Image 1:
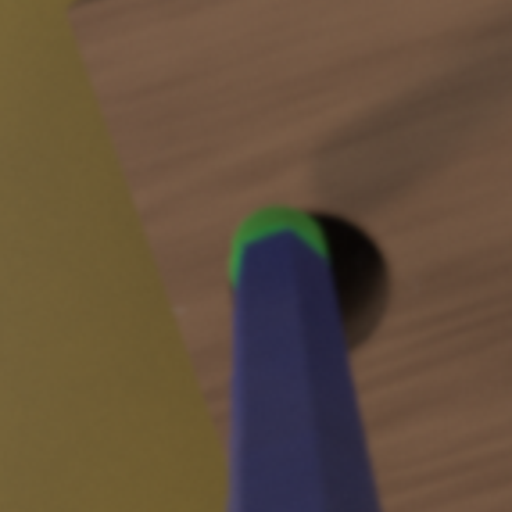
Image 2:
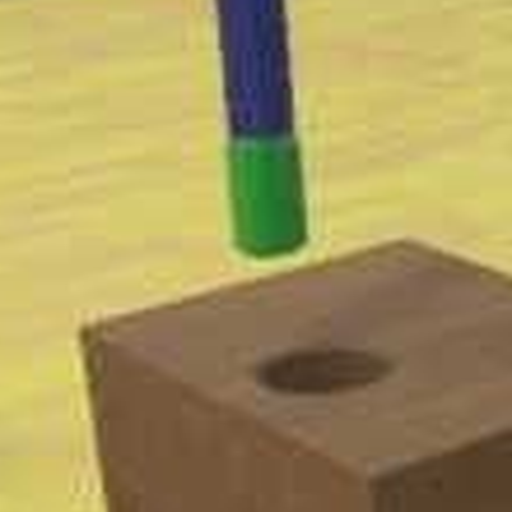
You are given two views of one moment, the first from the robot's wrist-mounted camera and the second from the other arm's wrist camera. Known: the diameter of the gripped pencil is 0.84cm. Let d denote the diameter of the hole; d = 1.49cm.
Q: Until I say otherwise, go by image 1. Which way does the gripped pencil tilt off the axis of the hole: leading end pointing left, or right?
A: Left

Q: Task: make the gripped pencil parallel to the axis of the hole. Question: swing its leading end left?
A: No

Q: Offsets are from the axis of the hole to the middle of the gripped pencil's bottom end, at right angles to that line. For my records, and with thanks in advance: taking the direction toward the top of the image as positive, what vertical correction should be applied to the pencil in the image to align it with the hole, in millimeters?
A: -6.7 mm

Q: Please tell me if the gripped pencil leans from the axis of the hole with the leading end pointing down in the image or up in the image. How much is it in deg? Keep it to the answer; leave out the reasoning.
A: 3.8 deg down

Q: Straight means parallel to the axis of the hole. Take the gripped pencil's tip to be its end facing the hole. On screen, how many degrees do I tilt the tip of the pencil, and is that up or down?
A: 3.8°, up
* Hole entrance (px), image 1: [313, 289]
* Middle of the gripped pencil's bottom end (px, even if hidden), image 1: [278, 249]
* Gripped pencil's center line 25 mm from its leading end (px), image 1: [282, 300]
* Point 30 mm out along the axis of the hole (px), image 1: [313, 376]
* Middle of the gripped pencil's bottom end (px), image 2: [271, 250]
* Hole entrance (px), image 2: [324, 366]
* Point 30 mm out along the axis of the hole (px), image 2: [299, 102]
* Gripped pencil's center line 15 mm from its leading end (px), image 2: [260, 116]
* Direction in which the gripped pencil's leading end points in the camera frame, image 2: [0.04, 0.94, 0.34]
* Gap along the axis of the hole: 12.2 mm
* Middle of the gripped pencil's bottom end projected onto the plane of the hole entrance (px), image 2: [282, 352]
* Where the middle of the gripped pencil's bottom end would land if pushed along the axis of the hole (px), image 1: [280, 221]

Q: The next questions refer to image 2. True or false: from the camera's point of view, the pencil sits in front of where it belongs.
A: False

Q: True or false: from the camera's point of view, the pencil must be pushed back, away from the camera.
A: False
